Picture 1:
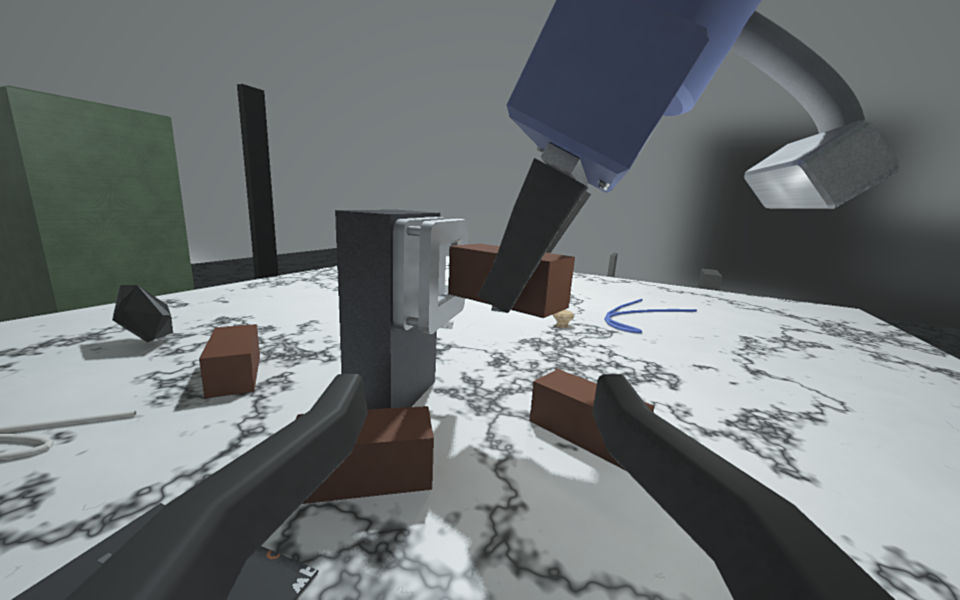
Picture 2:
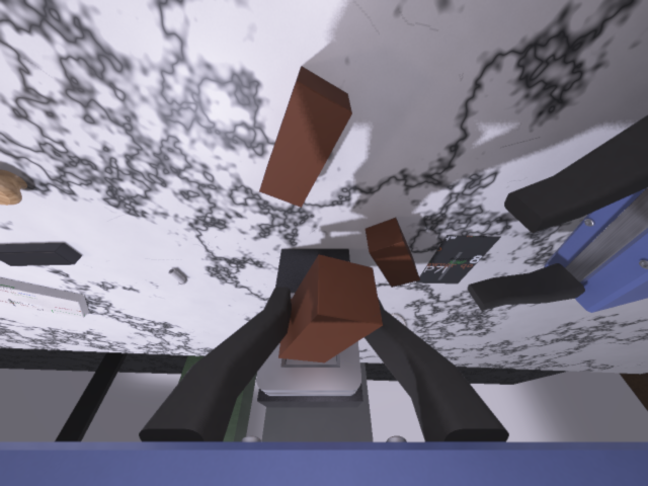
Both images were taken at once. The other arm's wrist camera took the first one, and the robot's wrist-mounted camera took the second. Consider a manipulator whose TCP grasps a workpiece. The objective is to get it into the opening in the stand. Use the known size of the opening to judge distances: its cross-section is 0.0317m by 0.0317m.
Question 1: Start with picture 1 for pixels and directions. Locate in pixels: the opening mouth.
(450, 271)

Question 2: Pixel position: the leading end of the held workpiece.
(463, 267)

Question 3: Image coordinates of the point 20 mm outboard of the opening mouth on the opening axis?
(482, 274)

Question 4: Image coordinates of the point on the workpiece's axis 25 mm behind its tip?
(497, 274)

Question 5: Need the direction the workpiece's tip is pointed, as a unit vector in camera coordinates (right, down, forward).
[-0.78, -0.20, 0.59]

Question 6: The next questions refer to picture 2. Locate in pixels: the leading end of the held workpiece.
(303, 336)

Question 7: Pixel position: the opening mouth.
(311, 336)

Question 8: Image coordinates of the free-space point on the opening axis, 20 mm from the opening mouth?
(310, 324)

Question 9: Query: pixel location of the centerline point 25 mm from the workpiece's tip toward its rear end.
(317, 321)

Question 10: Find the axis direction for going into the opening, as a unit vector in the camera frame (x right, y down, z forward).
[0.00, 0.66, 0.75]

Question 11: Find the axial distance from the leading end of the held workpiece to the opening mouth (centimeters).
0.68

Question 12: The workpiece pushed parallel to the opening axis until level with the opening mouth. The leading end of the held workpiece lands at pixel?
(304, 339)

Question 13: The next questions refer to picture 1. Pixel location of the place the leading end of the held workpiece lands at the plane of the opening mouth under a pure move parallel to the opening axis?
(453, 266)

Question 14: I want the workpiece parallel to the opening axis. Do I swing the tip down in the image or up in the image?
Down

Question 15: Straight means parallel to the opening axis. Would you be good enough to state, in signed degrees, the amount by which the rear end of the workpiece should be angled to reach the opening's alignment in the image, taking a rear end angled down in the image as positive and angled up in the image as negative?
-3.8°

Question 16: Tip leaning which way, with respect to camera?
Away from the camera.

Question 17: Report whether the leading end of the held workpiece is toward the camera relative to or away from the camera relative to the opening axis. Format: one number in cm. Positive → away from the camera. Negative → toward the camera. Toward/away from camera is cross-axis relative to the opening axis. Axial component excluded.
0.44

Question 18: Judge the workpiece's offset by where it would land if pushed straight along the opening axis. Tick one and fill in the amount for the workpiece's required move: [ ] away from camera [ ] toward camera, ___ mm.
Toward camera, 4.4 mm

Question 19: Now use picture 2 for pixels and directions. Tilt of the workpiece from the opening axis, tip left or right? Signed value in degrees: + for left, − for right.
21.2

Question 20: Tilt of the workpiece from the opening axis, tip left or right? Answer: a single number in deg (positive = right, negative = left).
-21.2

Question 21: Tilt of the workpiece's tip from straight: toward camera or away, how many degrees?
Away, 4.7°
